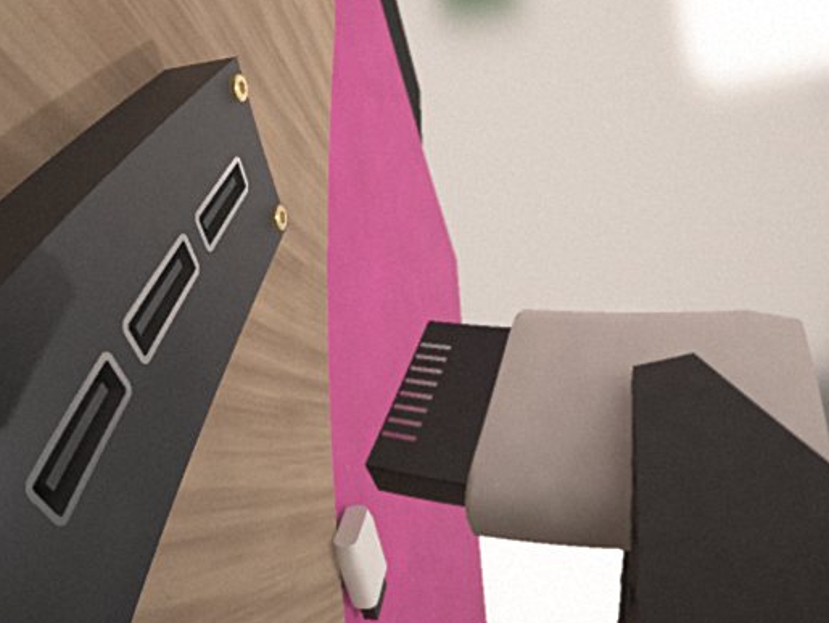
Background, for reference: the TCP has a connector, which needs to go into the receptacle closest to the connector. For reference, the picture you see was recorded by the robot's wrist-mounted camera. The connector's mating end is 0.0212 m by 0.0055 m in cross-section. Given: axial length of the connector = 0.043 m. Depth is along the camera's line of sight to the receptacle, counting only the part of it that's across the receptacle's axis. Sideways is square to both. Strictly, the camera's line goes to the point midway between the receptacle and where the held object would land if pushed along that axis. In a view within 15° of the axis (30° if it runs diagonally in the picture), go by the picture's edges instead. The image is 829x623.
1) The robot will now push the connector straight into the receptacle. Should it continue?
Not yet. Tilt the connector's tail end 13.0 degrees up in the image and 8.4 degrees away from the camera, pivoting on its tip. Shift the connector 6.2 mm down in the image and 6.7 mm towards the camera. Then slide it straight in.
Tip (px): [403, 400]
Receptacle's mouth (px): [82, 435]
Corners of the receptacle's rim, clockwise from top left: [106, 358], [127, 390], [61, 519], [30, 488]
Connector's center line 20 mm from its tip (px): [589, 420]
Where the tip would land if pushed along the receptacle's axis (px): [116, 393]
